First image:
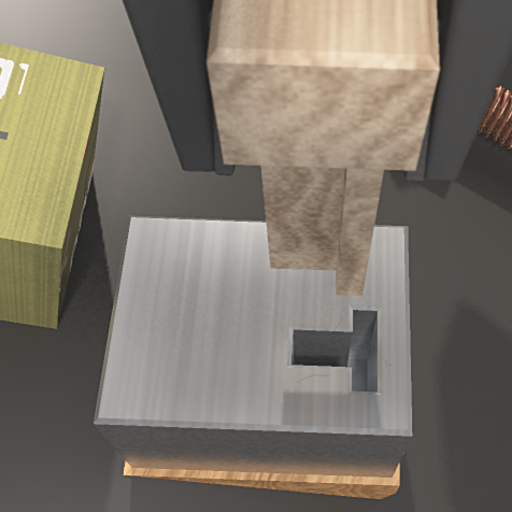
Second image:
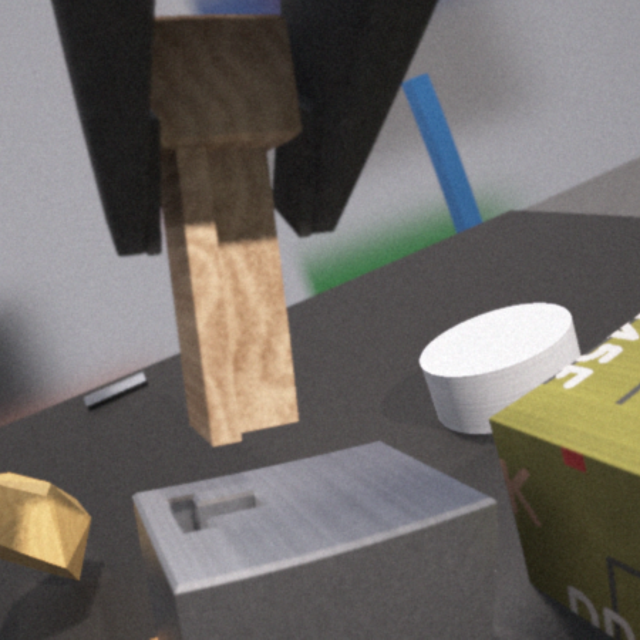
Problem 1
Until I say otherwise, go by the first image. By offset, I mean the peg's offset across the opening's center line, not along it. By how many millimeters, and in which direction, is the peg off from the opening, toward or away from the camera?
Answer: 11 mm away from the camera

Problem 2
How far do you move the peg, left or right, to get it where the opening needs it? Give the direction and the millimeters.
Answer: 4 mm right

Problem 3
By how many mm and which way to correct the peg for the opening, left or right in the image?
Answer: 4 mm right
